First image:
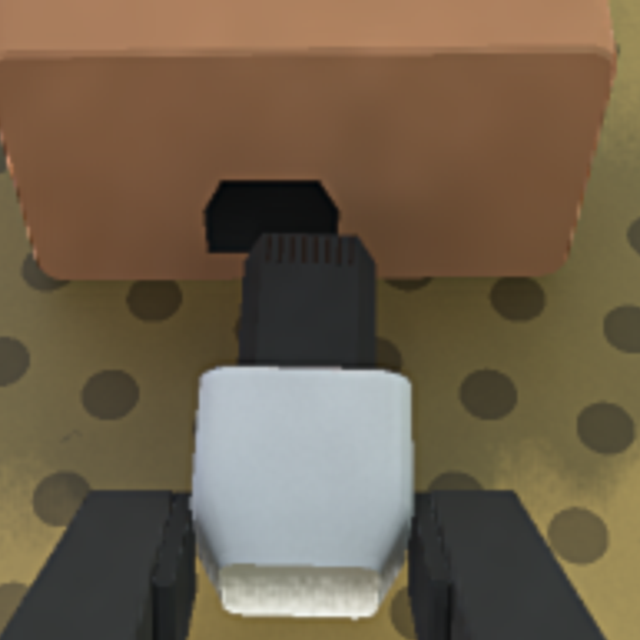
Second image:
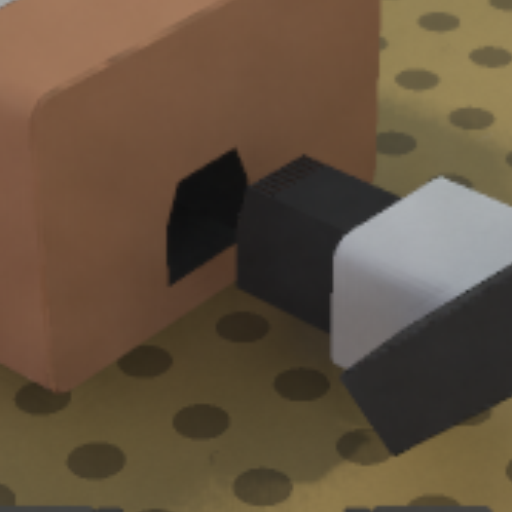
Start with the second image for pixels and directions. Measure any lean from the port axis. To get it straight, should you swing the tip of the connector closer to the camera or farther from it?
closer
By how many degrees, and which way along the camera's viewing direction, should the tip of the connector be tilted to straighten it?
2° toward the camera
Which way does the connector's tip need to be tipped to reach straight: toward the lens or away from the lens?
Toward the lens, by 2°.
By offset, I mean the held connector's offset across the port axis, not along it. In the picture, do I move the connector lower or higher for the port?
Move it lower in the picture.
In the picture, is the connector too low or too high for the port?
It's too high in the picture.
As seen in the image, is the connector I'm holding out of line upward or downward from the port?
upward
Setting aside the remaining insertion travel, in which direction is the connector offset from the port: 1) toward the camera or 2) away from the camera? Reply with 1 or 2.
2
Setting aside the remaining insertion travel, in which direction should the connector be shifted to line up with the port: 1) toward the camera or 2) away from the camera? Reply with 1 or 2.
1
